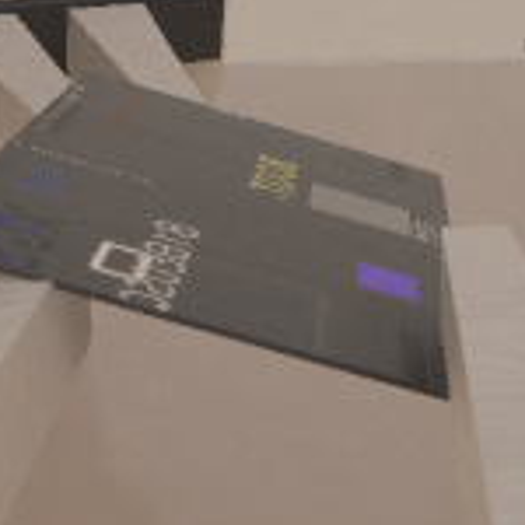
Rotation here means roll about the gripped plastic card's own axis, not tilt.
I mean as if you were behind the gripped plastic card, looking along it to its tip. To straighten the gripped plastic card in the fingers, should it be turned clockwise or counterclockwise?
Counterclockwise
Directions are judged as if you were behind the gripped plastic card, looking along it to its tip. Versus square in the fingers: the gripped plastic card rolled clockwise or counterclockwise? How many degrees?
Clockwise, 18°
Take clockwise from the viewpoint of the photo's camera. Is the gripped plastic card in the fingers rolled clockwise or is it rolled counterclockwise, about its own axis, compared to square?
Clockwise
